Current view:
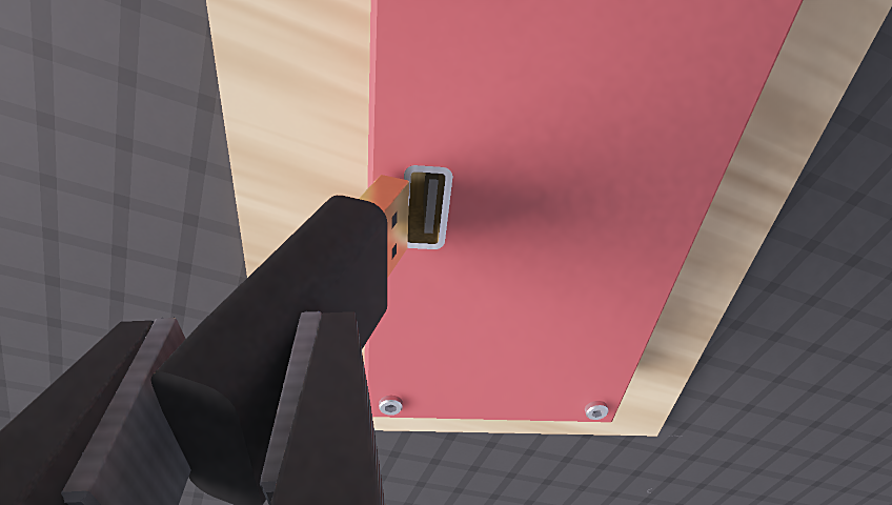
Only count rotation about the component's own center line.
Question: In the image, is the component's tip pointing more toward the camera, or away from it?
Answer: Away
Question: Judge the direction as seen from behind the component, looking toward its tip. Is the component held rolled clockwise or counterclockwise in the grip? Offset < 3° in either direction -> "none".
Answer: Clockwise
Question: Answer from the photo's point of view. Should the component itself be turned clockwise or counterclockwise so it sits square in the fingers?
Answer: Counterclockwise
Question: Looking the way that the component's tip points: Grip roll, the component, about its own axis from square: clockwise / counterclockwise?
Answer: Clockwise
